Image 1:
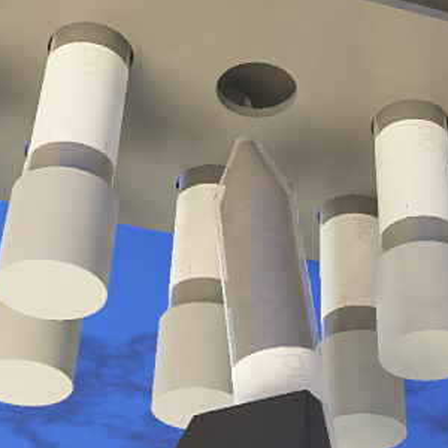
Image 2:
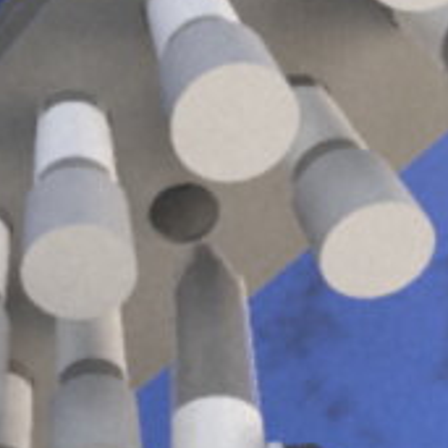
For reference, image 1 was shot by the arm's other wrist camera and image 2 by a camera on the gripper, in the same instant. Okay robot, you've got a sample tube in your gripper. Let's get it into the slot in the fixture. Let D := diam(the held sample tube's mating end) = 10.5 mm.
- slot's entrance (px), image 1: (256, 90)
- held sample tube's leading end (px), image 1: (245, 141)
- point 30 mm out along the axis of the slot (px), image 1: (250, 271)
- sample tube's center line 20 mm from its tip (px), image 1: (263, 270)
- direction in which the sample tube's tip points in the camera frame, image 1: [-0.14, -0.80, 0.59]
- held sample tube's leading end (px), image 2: (203, 245)
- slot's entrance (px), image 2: (183, 213)
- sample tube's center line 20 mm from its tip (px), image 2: (210, 344)
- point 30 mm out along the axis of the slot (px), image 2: (214, 334)
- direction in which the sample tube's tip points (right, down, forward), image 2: [0.04, -0.66, 0.75]
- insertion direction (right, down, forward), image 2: [-0.06, -0.57, 0.82]
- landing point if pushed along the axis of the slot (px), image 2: (193, 210)
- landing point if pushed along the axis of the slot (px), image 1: (248, 84)
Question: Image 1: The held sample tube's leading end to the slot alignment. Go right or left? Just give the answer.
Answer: right
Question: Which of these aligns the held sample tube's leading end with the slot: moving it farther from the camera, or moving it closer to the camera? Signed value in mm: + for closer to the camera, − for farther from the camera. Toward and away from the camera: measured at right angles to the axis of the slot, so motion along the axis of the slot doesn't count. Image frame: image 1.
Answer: -1.1
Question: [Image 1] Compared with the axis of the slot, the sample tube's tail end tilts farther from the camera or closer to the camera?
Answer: farther
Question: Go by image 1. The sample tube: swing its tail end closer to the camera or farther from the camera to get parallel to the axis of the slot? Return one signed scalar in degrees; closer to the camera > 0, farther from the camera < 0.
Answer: 2
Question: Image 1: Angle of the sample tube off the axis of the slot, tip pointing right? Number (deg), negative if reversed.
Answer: -8
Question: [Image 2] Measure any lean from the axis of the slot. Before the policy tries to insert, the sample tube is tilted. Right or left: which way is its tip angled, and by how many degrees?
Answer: Right, 7 degrees
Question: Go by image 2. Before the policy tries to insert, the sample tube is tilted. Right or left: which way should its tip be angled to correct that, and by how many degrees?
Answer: Left, 7 degrees
